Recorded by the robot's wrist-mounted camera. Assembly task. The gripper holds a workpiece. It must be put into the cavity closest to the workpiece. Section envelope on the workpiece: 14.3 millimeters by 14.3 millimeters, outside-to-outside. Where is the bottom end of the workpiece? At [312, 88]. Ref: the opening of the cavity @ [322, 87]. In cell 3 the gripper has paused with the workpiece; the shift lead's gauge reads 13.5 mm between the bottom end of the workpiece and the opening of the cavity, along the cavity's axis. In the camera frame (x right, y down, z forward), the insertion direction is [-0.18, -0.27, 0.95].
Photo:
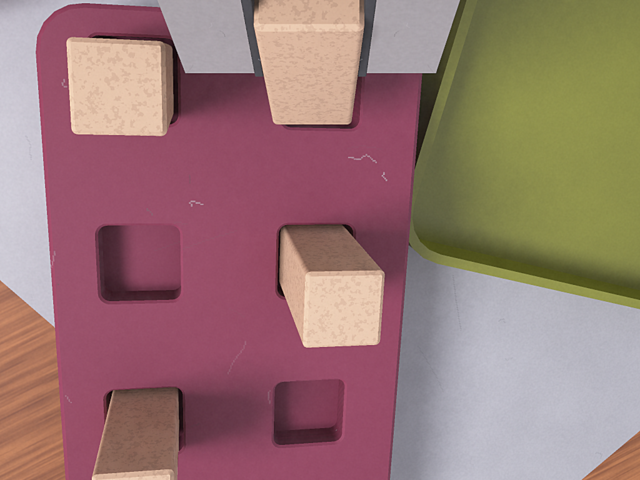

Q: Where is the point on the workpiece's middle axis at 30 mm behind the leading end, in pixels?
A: [309, 2]
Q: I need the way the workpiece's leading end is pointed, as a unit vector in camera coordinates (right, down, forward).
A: [0.00, 0.17, 0.98]
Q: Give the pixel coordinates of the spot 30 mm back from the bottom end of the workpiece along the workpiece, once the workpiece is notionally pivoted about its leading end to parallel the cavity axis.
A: [348, 98]
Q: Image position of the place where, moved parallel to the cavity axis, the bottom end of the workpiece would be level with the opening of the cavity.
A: [301, 85]
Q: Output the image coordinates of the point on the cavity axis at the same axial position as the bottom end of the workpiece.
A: [336, 91]
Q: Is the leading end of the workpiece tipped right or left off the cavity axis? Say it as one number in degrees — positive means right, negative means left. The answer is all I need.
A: +9
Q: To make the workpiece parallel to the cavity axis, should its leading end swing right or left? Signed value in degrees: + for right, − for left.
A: -9
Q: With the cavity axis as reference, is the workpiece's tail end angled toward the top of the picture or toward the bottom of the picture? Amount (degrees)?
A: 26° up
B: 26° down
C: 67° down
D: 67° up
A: A
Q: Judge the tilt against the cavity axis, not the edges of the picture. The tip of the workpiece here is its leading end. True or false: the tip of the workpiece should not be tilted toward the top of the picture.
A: False
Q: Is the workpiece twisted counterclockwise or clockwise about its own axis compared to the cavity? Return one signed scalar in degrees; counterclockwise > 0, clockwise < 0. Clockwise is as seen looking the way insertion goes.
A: 0
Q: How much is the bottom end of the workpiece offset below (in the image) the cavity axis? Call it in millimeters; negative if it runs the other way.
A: -0.5
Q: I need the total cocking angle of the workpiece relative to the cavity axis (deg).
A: 28°
